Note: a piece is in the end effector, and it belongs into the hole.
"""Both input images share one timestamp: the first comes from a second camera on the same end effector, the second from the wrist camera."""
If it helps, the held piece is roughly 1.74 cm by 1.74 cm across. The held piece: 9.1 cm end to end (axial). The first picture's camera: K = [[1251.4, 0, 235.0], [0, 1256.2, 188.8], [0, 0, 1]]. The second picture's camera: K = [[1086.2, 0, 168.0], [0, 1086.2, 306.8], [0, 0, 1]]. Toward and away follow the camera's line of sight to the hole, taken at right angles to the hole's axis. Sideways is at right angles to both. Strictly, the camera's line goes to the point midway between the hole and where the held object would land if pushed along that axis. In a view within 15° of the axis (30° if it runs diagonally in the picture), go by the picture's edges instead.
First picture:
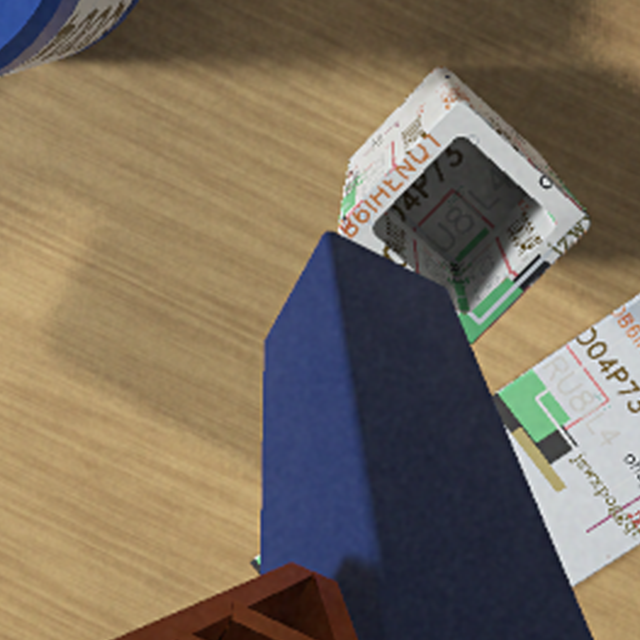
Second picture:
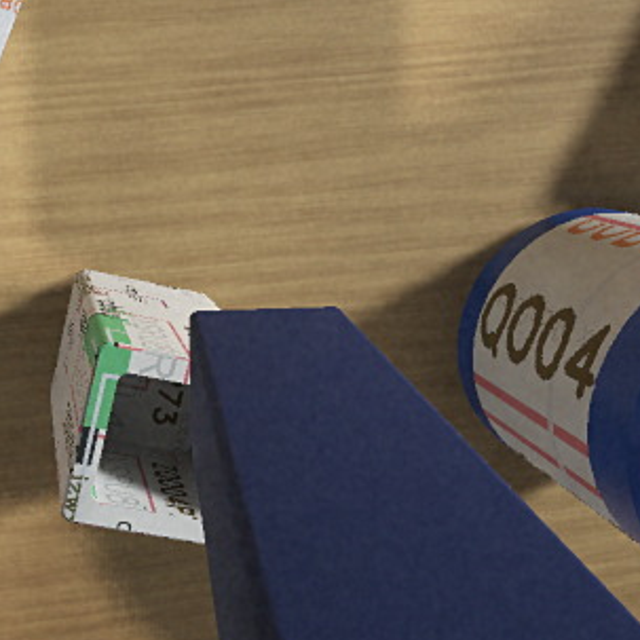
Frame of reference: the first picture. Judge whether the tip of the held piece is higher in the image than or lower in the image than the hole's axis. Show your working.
Leading end at (355, 319), hole at (463, 226)
Gap along the axis ≈ 18.5 mm
Pushed straight in, it lands at (358, 281)
Its miss has a component of 58.1 px toward the bottom of the picture
Scale that way ≈ 7.17 px/mm
Offset = 58.1 / 7.17 = 8.1 mm
So: Lower
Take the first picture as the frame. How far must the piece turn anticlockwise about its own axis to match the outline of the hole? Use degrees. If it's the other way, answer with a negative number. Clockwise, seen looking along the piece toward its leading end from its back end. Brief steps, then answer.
Across its leading end, its midline runs from (293, 287) to (417, 349)
Matched to the hole, that would run from (303, 273) to (406, 363)
So it's rolled about 14° anticlockwise
So: -14
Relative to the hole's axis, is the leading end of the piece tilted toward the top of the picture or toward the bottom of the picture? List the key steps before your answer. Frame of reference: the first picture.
Leading end at (355, 319)
50 mm back along its center line: (393, 524)
If it were straight, that would be at (343, 484)
The difference has a component of 38.9 px toward the bottom of the picture
At about 11.17 px/mm, that's 38.9 / 11.17 = 3.5 mm
Its back end leans asin(3.5 / 50) = 4° that way, so its leading end points toward the top of the picture
So: Up
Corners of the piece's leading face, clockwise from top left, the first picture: (326, 227), (452, 290), (383, 407), (260, 346)
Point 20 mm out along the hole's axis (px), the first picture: (473, 260)
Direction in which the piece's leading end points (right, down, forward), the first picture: [0.03, -0.25, 0.97]
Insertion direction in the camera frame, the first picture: [0.11, -0.18, 0.98]
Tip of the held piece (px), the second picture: (266, 383)
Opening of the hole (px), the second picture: (171, 449)
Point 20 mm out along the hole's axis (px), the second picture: (195, 506)
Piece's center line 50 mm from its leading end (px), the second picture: (348, 568)
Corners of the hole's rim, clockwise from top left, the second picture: (119, 371), (253, 396), (221, 523), (89, 501)
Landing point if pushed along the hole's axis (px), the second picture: (235, 345)
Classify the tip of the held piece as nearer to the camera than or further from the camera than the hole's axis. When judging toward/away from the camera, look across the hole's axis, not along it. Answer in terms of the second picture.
Nearer
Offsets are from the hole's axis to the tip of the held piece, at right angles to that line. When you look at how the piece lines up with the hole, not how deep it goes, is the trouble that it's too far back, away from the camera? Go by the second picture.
No
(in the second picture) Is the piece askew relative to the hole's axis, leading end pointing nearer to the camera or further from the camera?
Further
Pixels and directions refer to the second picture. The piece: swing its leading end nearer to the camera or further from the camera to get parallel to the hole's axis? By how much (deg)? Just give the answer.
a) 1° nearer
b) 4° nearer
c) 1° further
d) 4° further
b
